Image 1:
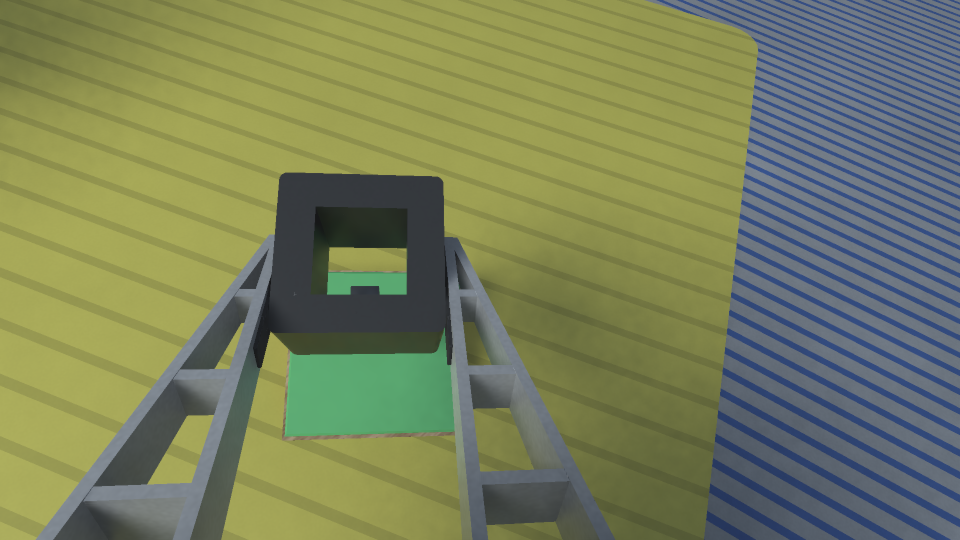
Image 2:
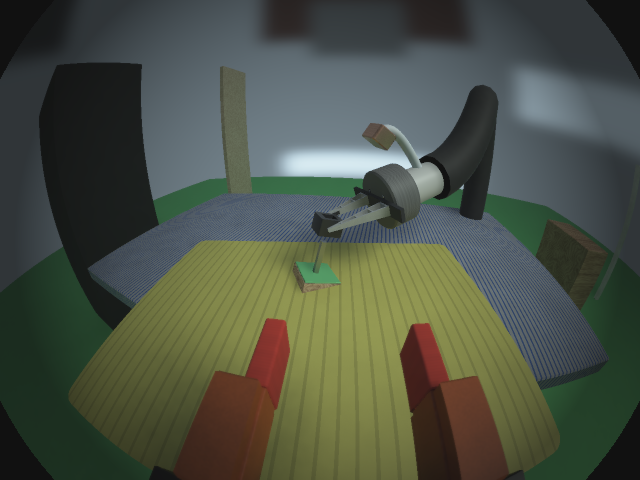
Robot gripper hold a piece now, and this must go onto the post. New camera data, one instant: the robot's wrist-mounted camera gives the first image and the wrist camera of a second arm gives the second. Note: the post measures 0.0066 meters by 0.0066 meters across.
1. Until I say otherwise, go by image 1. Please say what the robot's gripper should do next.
It's lined up and straight, so slide it straight on.
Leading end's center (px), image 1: (367, 284)
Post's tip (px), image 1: (364, 299)
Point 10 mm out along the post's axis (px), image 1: (361, 287)
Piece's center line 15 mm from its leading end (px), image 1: (363, 261)
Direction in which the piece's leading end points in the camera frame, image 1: [-0.13, 0.31, 0.94]
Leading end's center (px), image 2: (325, 232)
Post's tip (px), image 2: (323, 241)
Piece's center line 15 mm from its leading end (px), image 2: (328, 221)
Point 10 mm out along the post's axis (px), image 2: (325, 234)
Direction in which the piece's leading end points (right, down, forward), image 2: [-0.24, 0.91, 0.35]
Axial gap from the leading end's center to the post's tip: 12 mm
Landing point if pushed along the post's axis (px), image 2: (323, 240)
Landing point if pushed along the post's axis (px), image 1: (370, 298)
